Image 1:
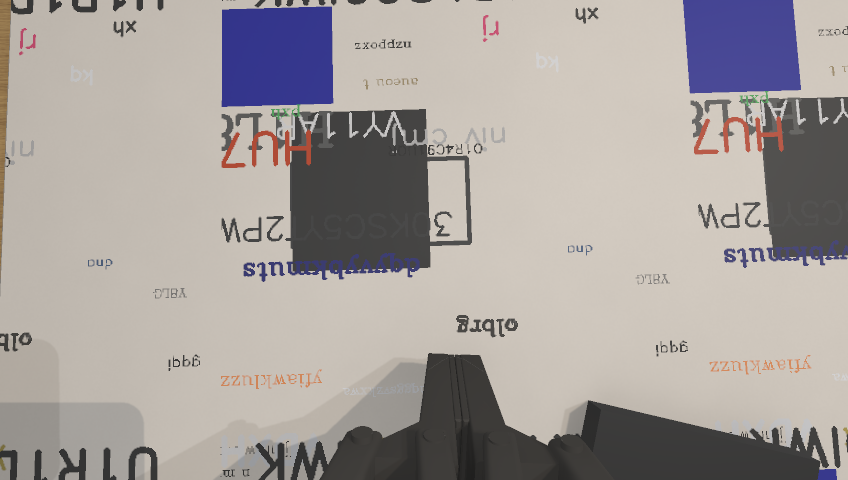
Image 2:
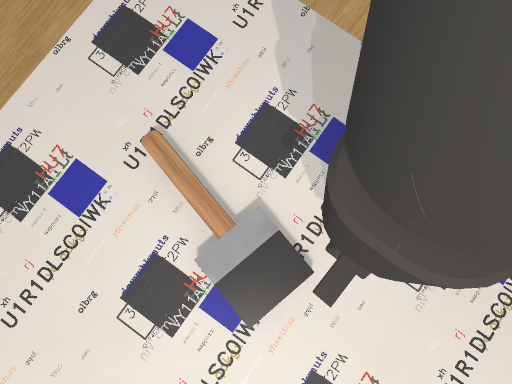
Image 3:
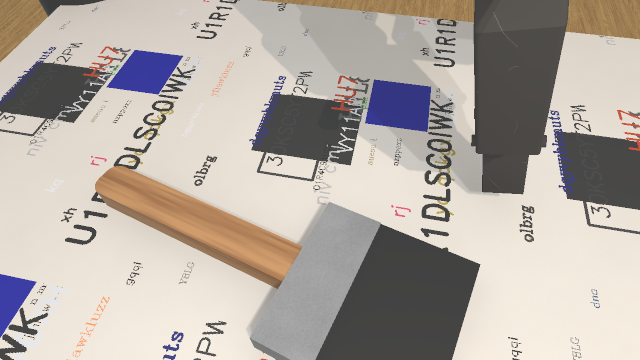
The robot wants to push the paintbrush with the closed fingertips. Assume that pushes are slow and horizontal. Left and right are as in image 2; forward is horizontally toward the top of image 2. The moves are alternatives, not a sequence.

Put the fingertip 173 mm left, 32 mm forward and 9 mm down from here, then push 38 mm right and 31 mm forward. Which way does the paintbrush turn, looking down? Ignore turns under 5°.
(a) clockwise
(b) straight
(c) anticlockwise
a

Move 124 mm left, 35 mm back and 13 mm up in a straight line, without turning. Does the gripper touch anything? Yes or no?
No

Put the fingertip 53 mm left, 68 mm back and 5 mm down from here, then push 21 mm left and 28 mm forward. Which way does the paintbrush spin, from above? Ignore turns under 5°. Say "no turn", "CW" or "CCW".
no turn

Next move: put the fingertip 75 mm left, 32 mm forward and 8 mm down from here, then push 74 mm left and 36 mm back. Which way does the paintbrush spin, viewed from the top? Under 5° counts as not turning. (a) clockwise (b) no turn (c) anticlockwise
c

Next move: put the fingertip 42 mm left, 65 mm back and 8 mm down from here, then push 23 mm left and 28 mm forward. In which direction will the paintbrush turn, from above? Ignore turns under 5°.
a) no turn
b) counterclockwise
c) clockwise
a

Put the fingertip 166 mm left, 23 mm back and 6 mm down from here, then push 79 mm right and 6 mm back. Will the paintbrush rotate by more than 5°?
Yes.

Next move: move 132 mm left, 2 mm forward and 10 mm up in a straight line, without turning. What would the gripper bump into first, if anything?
Nothing

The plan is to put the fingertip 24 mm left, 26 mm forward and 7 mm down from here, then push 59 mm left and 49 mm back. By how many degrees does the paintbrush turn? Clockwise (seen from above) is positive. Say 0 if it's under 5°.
19

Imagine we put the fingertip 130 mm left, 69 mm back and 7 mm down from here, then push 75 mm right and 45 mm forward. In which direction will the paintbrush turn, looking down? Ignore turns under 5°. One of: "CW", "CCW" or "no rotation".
CCW
